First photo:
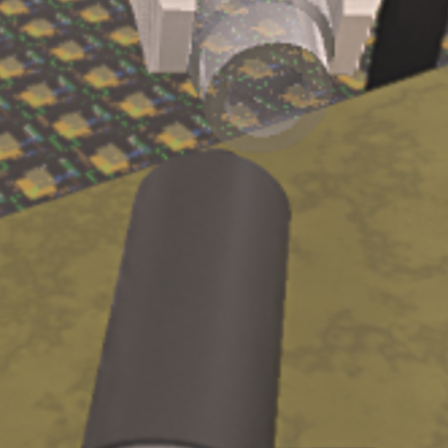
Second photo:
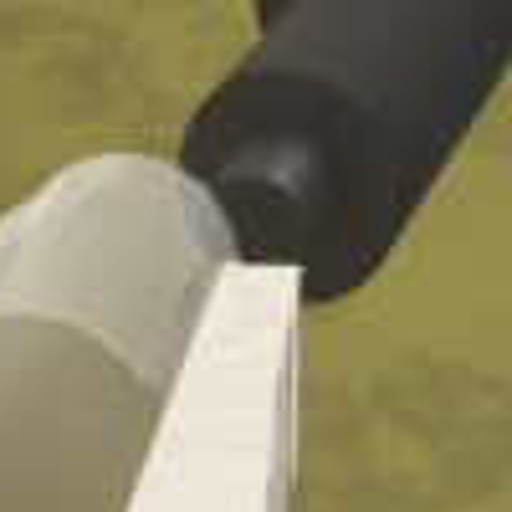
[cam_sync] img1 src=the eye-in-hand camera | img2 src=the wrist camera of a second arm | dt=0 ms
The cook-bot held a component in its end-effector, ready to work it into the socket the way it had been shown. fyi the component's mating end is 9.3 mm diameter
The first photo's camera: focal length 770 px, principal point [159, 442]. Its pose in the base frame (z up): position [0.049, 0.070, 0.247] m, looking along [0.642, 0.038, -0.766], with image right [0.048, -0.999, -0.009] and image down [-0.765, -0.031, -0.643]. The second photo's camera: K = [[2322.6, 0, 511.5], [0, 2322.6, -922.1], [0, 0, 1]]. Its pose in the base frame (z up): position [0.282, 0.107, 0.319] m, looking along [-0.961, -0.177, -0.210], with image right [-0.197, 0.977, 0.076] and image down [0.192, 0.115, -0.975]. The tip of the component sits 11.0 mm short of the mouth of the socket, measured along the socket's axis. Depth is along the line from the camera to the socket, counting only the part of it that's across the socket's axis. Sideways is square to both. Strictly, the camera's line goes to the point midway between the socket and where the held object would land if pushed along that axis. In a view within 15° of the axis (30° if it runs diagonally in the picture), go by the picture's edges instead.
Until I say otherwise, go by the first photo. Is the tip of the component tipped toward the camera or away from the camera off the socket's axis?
Away
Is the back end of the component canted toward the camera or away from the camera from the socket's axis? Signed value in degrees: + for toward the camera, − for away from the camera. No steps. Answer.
3
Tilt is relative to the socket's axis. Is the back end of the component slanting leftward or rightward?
It slants leftward.
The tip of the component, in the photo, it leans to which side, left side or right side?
right
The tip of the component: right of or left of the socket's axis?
Left
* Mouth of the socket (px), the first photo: [267, 101]
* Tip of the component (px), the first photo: [217, 175]
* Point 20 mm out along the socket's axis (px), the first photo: [285, 218]
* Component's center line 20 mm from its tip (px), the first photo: [199, 302]
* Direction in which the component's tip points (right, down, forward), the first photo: [0.13, -0.86, 0.49]
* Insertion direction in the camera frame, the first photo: [-0.03, -0.88, 0.48]
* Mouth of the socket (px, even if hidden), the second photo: [127, 266]
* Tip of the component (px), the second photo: [255, 229]
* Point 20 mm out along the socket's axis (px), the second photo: [194, 138]
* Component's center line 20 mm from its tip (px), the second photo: [344, 113]
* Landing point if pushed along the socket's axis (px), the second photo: [222, 306]
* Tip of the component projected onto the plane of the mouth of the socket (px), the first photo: [211, 114]
